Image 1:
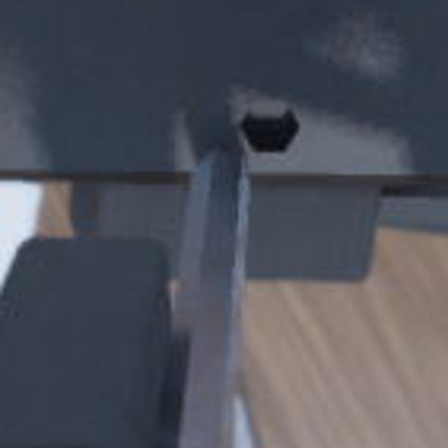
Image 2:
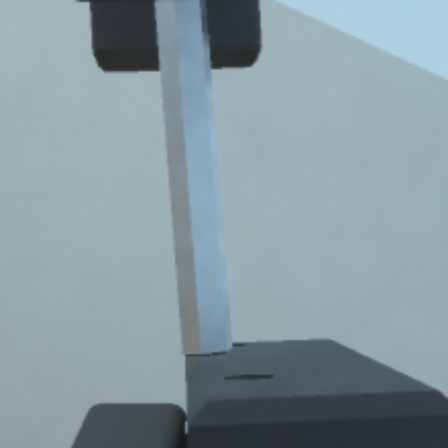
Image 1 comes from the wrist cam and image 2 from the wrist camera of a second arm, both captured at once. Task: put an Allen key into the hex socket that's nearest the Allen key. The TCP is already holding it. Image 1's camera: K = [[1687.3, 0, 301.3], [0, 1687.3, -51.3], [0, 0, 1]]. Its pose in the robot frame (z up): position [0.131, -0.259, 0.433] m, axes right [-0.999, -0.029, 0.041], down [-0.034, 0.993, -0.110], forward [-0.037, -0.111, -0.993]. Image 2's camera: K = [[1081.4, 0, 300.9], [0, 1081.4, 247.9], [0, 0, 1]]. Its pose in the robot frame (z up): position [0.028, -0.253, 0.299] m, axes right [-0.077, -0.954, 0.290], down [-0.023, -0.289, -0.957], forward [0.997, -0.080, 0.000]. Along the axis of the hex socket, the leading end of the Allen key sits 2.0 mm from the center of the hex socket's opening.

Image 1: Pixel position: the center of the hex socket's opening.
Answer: (269, 126)
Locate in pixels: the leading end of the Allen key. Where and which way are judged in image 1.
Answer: (221, 174)
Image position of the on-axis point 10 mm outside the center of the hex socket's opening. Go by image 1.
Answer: (265, 165)
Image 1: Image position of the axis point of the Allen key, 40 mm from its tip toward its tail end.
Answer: (196, 420)
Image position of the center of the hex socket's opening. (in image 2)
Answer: (249, 377)
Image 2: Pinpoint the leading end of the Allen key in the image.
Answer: (208, 354)
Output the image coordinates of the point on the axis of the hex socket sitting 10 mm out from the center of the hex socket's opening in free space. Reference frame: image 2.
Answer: (246, 269)
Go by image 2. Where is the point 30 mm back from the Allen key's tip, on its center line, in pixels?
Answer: (183, 42)
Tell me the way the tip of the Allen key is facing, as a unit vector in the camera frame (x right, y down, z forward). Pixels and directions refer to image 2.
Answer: [0.08, 1.00, 0.01]
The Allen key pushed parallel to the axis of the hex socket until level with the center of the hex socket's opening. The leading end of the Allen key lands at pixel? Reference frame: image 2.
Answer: (208, 374)
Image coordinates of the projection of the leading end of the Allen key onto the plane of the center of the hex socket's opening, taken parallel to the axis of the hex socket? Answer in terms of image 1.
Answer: (222, 167)
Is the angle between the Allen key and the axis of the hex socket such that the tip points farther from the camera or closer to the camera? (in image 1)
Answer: Closer
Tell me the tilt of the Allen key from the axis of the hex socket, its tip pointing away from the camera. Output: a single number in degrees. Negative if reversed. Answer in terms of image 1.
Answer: -3
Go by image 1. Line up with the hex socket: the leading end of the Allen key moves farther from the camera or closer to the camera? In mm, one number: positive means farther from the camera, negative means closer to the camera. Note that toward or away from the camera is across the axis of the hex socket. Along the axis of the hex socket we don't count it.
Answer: -4
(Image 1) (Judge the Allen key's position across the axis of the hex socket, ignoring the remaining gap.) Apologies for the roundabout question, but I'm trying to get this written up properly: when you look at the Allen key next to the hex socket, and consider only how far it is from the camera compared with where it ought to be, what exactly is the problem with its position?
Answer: It's too far from the camera
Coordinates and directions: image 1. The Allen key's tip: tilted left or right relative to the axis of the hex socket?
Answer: Left
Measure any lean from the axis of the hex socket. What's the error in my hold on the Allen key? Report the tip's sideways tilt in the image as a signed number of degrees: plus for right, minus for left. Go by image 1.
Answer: -2°
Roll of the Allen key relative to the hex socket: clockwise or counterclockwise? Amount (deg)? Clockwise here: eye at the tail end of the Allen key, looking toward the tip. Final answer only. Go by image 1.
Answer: Clockwise, 15 deg
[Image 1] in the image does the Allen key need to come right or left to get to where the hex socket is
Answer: right
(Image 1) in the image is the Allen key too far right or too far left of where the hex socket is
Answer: too far left
